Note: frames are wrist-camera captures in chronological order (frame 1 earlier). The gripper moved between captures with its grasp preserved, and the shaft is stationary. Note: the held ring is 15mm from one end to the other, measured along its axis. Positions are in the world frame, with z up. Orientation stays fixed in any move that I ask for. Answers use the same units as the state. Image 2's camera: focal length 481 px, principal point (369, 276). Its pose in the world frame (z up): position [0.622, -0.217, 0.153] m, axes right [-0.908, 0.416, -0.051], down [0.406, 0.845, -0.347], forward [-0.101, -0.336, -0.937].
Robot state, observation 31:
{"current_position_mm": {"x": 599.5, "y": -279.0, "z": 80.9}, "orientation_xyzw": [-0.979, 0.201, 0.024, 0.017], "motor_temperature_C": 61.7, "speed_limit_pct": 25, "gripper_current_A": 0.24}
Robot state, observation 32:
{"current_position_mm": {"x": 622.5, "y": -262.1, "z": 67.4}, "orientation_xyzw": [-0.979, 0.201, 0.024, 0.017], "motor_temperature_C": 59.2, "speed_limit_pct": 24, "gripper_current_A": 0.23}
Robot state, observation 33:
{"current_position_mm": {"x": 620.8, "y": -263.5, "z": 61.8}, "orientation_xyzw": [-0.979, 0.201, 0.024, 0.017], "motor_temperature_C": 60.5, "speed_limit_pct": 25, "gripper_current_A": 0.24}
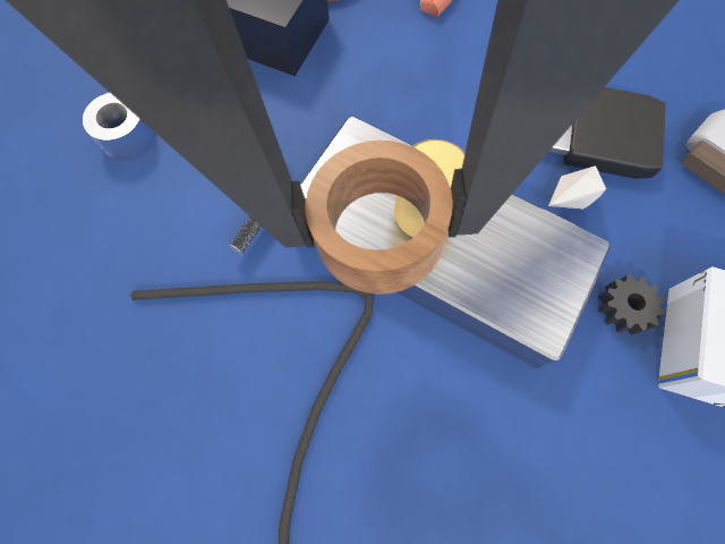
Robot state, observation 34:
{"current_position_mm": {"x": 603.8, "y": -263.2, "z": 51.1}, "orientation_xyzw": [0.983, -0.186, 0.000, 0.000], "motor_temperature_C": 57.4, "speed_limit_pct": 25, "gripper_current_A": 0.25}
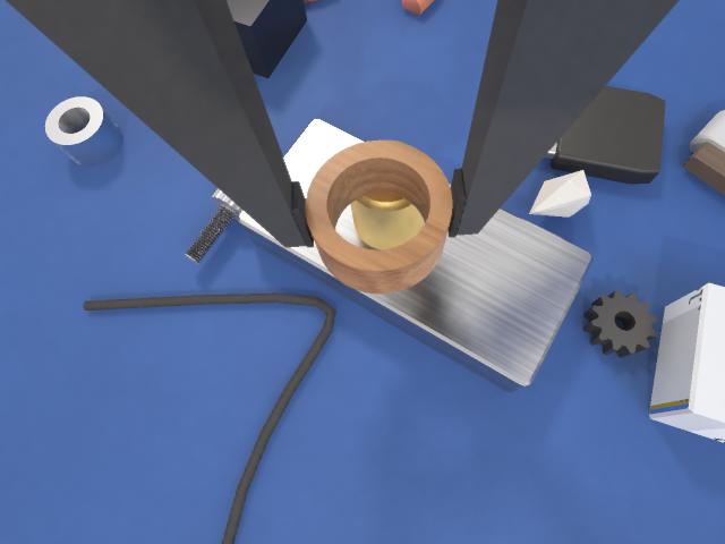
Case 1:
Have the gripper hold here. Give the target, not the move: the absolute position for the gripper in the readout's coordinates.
{"x": 603.8, "y": -263.2, "z": 51.1}

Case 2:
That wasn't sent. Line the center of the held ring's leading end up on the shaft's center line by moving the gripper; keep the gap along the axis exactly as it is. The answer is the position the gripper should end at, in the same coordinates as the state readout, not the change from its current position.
{"x": 594.9, "y": -278.4, "z": 51.1}
